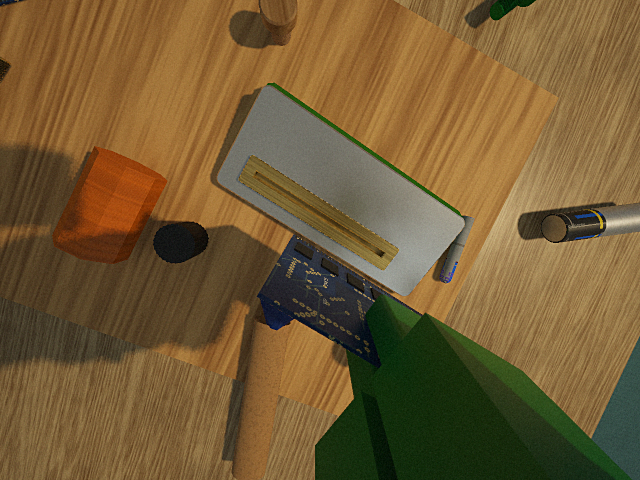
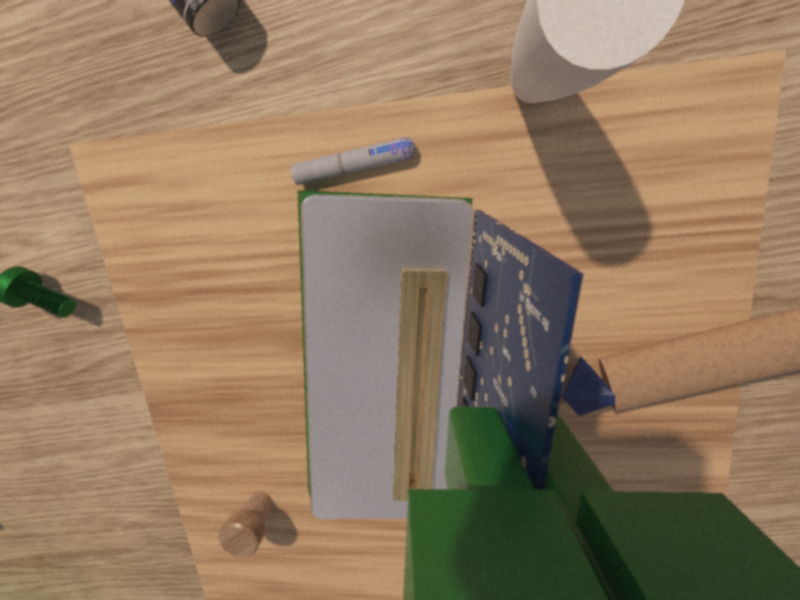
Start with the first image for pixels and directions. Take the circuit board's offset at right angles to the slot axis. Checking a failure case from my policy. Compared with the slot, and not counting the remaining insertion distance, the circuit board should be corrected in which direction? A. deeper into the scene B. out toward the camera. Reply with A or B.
B
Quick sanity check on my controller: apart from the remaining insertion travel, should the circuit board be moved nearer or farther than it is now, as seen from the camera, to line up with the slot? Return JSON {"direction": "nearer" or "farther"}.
{"direction": "nearer"}
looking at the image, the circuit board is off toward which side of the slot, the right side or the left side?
the right side
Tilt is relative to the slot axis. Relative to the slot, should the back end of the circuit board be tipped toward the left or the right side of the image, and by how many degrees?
Toward the right side, 2 degrees
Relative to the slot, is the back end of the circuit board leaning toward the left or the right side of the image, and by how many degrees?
Toward the left side, 2 degrees
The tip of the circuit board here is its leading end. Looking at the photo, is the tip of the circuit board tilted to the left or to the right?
To the right.
